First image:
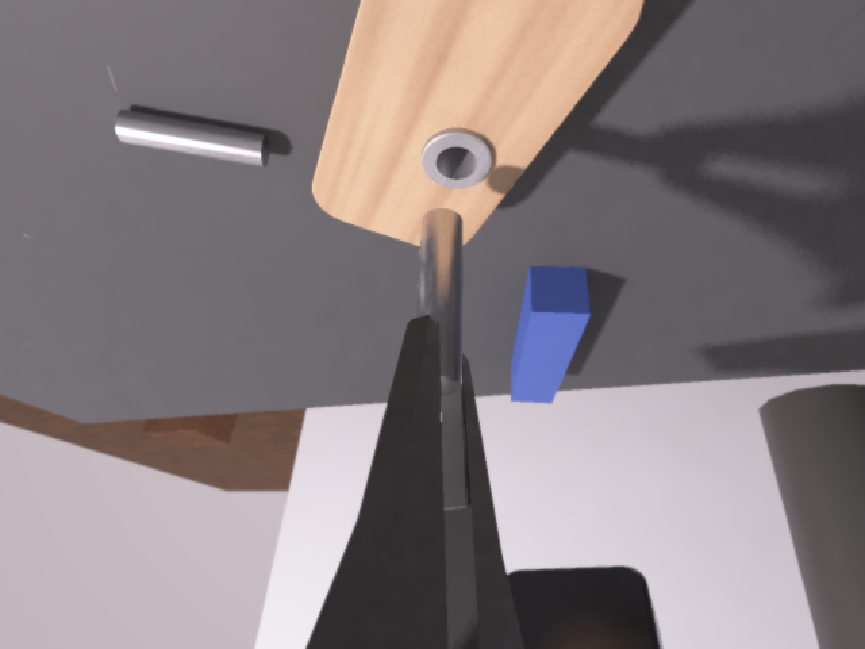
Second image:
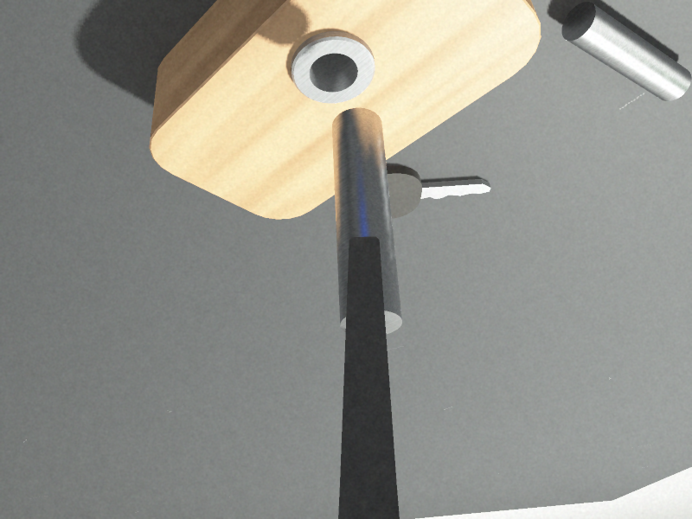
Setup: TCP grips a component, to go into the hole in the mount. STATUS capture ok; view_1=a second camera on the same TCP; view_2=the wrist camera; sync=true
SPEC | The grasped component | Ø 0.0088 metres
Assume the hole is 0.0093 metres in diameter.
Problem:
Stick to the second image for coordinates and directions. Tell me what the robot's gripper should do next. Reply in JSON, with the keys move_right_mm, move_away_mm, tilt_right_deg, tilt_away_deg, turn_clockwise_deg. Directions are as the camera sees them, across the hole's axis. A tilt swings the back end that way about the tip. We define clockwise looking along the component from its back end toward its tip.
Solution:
{"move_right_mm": -3.0, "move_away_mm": 1.1, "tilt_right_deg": 3, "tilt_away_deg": 0, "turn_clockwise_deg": 0}
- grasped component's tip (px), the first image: (442, 222)
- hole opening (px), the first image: (456, 163)
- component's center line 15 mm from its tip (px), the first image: (440, 279)
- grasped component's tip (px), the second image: (357, 126)
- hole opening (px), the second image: (333, 73)
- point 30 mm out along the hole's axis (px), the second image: (348, 198)
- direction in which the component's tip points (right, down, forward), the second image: [-0.04, -0.85, 0.52]
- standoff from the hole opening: 15.5 mm
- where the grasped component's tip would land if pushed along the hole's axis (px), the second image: (348, 66)
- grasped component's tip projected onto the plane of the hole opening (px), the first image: (446, 171)

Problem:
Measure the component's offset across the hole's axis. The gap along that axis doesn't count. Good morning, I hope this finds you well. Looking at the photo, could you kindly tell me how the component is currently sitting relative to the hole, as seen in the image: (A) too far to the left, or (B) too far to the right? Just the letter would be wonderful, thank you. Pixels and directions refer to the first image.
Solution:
A

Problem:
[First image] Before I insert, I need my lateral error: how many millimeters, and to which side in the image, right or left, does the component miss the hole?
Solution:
2.0 mm, left

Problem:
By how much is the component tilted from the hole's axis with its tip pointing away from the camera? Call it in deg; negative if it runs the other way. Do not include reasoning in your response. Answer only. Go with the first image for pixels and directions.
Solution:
+1
